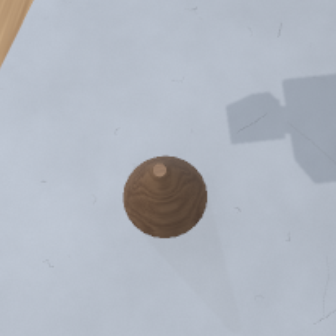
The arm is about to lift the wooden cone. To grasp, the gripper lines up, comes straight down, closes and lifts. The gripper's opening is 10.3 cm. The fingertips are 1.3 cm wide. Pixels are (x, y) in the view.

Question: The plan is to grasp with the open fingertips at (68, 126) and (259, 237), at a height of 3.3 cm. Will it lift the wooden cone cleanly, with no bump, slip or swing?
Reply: Yes
